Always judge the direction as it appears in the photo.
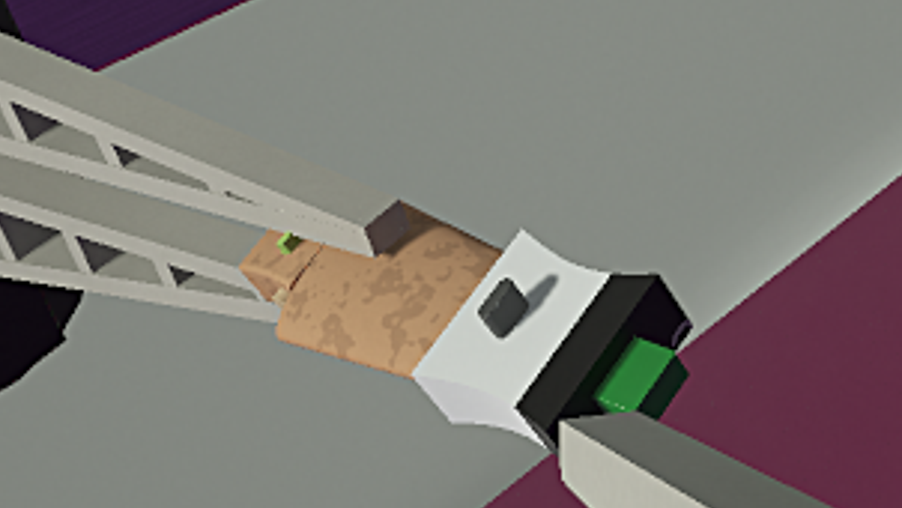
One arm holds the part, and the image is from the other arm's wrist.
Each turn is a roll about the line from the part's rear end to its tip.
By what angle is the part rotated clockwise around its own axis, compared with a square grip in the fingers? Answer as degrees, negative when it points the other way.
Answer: -15.9
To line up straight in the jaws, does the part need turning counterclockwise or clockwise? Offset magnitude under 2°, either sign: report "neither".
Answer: Clockwise
